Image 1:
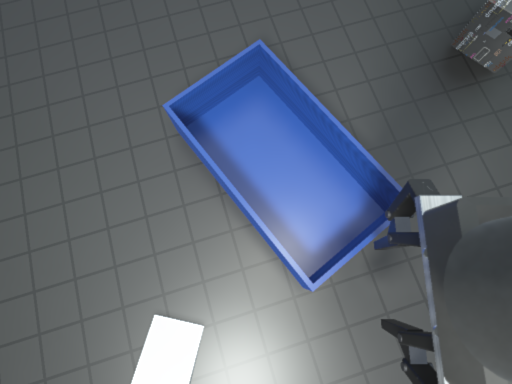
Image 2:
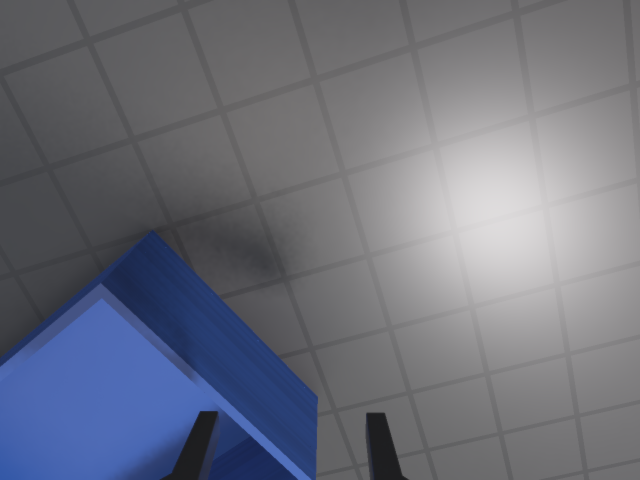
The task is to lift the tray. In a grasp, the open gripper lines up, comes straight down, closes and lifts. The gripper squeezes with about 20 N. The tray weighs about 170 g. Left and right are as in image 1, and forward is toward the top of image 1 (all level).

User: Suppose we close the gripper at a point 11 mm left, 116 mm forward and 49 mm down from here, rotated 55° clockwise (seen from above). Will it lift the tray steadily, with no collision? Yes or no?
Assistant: Yes
